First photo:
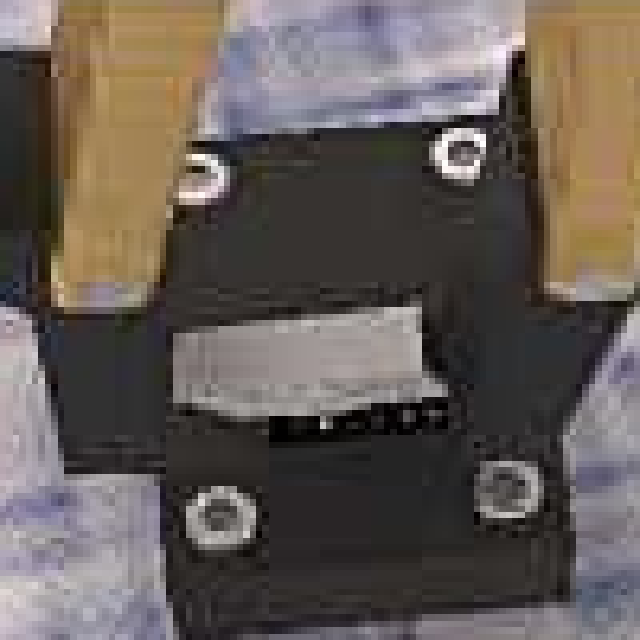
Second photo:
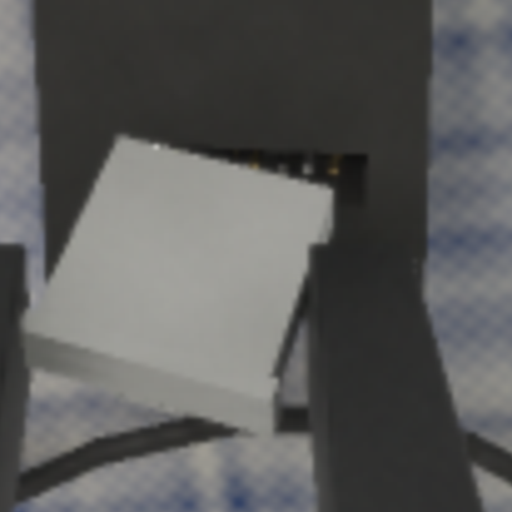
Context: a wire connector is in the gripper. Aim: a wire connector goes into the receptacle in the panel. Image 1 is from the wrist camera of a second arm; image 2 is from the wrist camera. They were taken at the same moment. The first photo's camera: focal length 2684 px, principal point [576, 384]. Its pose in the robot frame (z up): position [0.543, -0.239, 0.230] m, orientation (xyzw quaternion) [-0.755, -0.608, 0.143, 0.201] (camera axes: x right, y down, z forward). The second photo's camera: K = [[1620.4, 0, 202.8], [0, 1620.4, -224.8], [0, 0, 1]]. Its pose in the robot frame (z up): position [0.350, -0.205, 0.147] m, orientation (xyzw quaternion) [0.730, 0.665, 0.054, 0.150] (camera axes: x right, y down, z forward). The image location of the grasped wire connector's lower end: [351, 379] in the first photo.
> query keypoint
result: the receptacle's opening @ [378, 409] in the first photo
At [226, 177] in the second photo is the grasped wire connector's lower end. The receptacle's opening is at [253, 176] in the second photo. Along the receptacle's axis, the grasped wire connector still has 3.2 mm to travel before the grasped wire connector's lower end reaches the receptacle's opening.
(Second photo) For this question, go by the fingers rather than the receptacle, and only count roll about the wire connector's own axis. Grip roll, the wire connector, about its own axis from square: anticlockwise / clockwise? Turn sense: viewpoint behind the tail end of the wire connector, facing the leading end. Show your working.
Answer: Across its leading end, its midline runs from [121, 151] to [334, 203]
Square in the fingers, that would run from [121, 147] to [334, 207]
So it's rolled about 3° anticlockwise
So: anticlockwise
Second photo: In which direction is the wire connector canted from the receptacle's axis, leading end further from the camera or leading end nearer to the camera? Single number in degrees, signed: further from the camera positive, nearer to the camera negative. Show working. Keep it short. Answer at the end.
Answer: If it were straight, the wire connector would be seen about 31° from end-on
It's seen about 55° from end-on
Its tail end leans 55 - 31 = 24° further from the camera, so its leading end points nearer to the camera
So: -24
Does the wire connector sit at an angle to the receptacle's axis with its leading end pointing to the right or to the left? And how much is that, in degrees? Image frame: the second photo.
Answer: right, 9 degrees
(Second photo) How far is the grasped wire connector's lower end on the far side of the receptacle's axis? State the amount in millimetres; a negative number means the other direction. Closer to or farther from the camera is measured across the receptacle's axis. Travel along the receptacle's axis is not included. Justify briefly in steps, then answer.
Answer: The second photo: leading end at [226, 177], receptacle at [253, 176]
The first photo: leading end at [351, 379], receptacle at [378, 409]
Let g be the gap along the axis, d the offset away from the second photo's camera, and s the offset to the right in the second photo
s ≈ -2.4 mm
In the second photo it looks 0.6 mm out along the axis: 0.52 g + 0.86 d + 0.01 s = 0.6
In the first photo it looks 2.9 mm out along the axis: 0.47 g - 0.87 d - 0.13 s = 2.9
Solving: g = 3.2 mm, d = -1.2 mm
So: -1.2
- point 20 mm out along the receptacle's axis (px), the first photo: [369, 299]
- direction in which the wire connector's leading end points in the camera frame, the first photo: [0.15, 0.10, 0.98]
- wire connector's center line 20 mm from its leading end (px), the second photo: [150, 366]
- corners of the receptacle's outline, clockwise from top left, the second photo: [141, 144], [366, 155], [366, 207], [143, 196]
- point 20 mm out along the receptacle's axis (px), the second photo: [231, 304]
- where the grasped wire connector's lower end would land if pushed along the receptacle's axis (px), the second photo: [229, 159]
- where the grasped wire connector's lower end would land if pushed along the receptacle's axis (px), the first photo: [352, 396]
